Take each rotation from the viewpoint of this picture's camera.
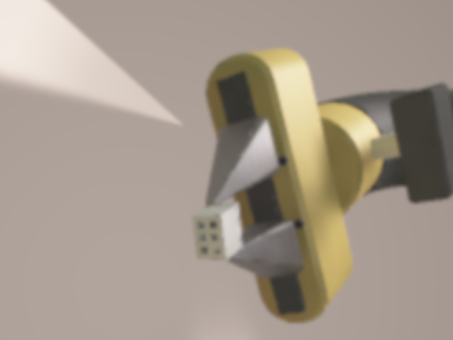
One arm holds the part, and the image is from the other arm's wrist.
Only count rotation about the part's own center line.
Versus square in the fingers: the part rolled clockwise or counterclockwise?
clockwise
